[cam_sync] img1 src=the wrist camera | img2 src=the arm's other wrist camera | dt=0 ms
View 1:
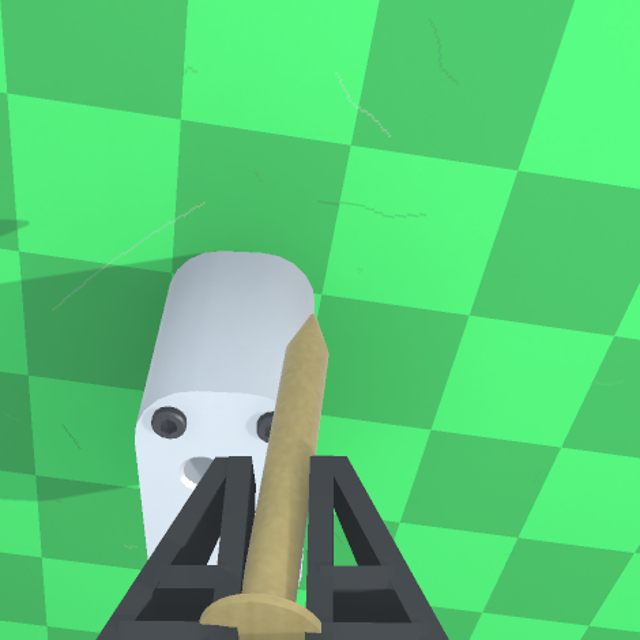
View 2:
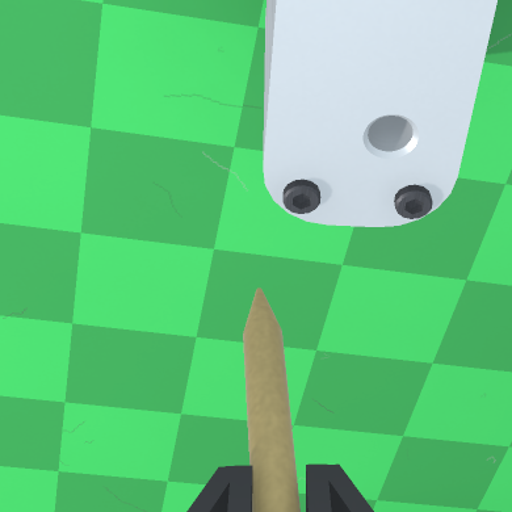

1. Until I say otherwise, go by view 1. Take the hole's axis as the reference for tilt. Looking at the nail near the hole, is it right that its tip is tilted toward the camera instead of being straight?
Yes
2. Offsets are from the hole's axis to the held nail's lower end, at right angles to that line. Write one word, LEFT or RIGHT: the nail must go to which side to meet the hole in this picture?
LEFT
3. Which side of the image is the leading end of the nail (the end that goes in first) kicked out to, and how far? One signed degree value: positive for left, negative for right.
-4°
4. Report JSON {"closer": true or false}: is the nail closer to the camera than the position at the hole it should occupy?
{"closer": true}
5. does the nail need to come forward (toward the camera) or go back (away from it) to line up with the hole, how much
back, 30 mm
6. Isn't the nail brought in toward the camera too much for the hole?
Yes
